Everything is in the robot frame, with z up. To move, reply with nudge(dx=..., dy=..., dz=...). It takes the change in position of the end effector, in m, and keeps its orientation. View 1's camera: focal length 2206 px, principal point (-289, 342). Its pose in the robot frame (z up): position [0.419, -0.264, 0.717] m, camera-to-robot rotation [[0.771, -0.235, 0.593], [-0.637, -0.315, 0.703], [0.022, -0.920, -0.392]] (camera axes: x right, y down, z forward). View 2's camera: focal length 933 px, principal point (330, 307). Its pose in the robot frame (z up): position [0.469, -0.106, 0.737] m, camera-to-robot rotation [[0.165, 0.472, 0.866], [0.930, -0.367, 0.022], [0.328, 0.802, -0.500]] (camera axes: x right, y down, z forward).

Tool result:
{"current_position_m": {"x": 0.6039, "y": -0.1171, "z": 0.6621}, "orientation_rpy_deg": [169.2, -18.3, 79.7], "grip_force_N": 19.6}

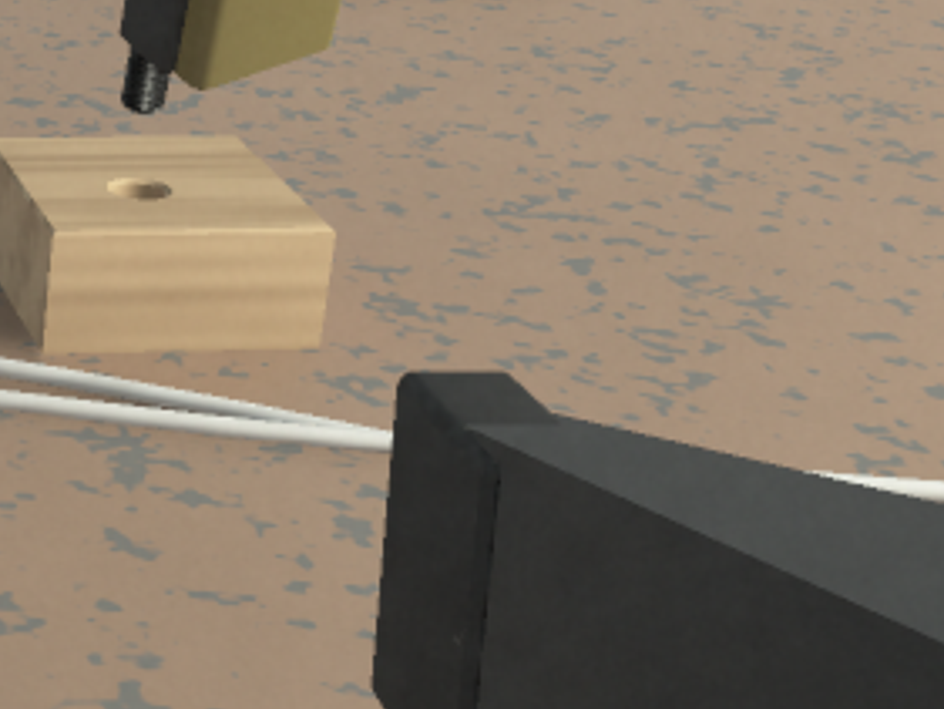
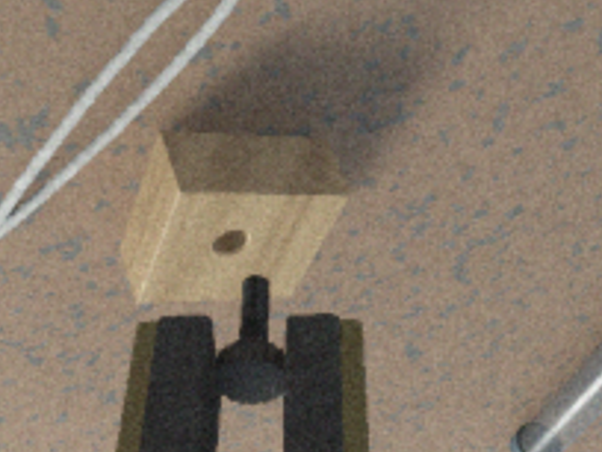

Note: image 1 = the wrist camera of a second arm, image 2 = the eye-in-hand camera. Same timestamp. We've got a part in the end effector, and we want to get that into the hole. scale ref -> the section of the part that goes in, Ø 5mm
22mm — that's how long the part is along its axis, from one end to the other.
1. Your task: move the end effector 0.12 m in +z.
nudge(dx=0.0000, dy=0.0000, dz=0.1200)
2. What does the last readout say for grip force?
19.6 N
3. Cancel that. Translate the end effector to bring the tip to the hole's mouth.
nudge(dx=-0.0009, dy=-0.0016, dz=-0.0096)
